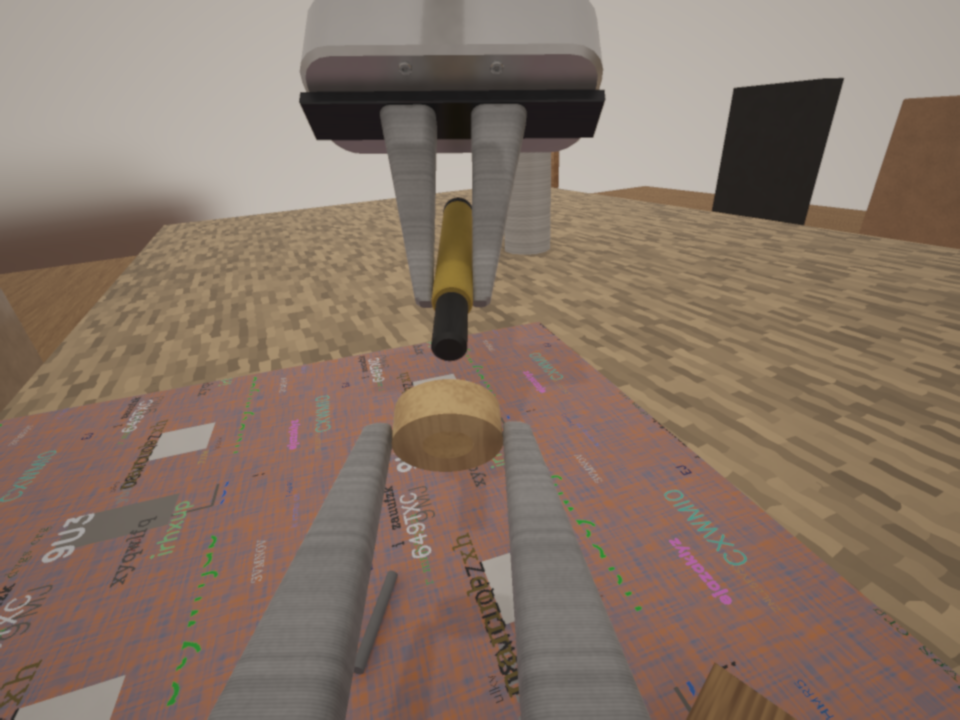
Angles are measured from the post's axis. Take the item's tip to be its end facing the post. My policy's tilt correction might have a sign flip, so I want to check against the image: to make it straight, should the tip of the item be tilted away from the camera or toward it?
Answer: The tip should be tilted away from the camera.

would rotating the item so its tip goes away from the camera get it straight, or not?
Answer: yes

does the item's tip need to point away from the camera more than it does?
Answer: yes

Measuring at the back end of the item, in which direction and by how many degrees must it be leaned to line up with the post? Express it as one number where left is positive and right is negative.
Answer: +4°

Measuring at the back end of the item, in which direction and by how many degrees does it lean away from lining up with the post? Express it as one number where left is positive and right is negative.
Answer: -4°

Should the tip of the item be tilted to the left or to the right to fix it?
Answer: The tip should be tilted to the right.

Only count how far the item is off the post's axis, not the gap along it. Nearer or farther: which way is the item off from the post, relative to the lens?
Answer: Nearer

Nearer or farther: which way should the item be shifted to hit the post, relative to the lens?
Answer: Farther

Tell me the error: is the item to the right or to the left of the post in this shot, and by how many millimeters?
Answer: To the right, 0.7 millimeters
